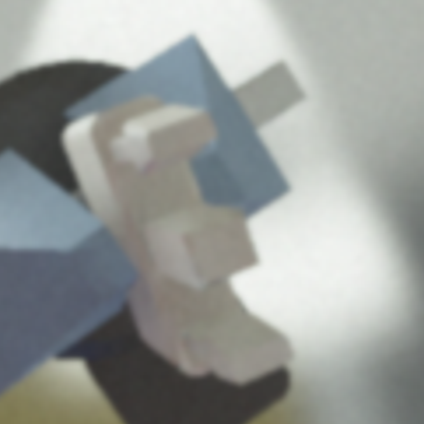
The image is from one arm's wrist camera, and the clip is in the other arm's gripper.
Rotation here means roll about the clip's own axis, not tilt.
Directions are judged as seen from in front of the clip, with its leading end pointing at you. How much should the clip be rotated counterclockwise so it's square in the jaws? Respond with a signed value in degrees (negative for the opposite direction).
12

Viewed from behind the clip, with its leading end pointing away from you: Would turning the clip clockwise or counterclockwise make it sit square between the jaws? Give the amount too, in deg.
clockwise, 12 degrees

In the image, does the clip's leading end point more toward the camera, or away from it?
toward

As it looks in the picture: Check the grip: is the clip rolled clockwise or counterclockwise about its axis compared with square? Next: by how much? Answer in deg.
clockwise, 12 degrees

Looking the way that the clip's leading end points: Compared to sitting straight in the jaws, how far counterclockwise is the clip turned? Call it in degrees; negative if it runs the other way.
12
